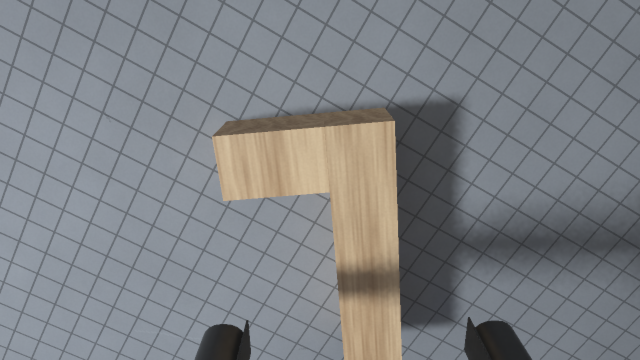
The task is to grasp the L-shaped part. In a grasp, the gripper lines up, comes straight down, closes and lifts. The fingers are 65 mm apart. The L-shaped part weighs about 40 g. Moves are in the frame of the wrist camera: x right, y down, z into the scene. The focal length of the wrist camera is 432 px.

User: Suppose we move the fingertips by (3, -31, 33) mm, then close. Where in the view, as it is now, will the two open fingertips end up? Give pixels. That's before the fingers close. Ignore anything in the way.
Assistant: (270, 223) and (442, 221)

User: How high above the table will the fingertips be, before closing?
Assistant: 7 mm

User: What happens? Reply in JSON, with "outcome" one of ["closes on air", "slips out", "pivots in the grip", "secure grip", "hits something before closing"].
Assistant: {"outcome": "secure grip"}
